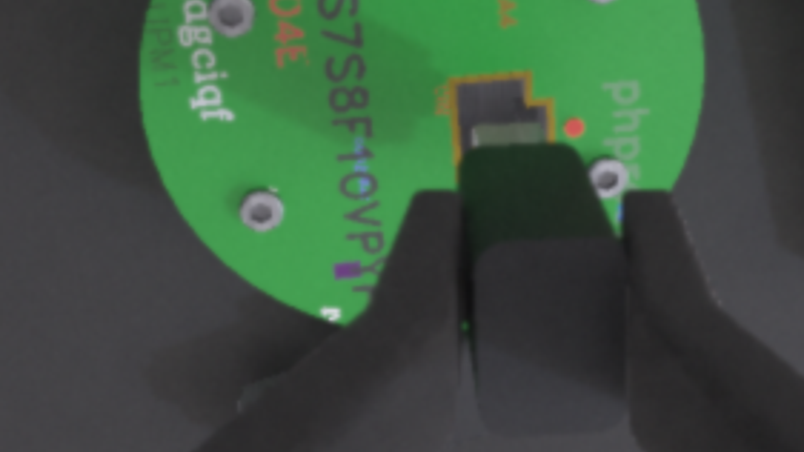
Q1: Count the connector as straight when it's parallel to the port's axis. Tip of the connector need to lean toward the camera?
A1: Yes

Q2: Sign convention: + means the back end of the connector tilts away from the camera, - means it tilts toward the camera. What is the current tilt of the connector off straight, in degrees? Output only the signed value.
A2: -10

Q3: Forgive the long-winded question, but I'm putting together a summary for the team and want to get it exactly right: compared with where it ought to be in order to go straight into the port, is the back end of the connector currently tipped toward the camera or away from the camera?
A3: Toward

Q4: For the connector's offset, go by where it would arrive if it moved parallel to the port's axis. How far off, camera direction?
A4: 0.8 mm too far from the camera.
